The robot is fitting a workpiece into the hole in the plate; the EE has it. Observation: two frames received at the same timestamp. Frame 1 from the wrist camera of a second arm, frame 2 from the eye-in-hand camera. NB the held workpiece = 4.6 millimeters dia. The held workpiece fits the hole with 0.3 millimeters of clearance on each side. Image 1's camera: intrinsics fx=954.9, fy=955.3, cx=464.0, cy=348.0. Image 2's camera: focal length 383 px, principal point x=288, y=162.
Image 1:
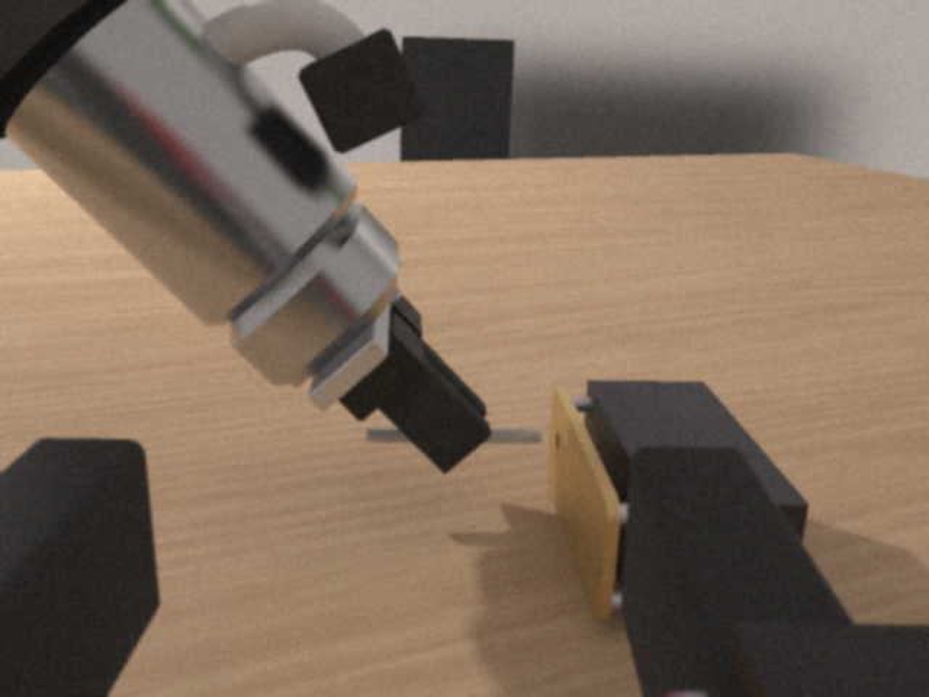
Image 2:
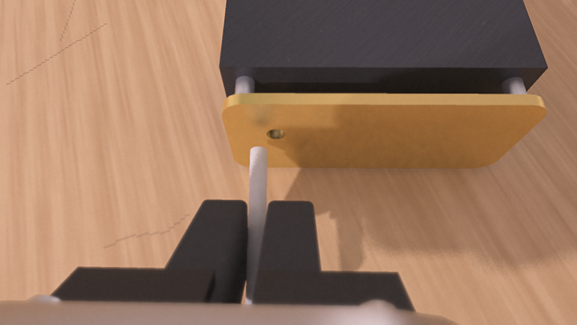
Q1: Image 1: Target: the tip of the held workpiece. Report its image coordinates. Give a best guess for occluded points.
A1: x=540, y=436
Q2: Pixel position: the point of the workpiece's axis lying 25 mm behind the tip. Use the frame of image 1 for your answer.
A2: x=461, y=435
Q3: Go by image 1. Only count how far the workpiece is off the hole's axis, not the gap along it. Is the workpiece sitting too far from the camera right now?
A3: Yes
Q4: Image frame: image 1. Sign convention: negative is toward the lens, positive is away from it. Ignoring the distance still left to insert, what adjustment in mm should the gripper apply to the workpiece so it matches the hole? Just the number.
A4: -4
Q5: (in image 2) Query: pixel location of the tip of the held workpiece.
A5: x=258, y=150
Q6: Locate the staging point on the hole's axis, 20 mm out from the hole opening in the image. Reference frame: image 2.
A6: x=274, y=202
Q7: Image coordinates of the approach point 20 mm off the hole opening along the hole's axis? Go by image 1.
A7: x=493, y=440
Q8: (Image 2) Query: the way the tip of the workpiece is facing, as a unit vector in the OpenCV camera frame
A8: [-0.02, -0.89, 0.46]
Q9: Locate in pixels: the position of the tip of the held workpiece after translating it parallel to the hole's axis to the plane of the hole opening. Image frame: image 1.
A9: x=555, y=436
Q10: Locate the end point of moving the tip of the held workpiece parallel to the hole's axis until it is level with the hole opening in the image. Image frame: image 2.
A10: x=259, y=135
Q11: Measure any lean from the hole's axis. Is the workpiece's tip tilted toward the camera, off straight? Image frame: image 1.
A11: No.
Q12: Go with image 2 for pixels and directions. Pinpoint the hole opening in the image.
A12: x=275, y=134
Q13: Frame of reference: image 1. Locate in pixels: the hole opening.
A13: x=557, y=440
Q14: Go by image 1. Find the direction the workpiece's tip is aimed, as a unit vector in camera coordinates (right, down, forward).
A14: [0.99, 0.02, 0.11]
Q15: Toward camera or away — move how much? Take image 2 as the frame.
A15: 1 mm toward the camera.
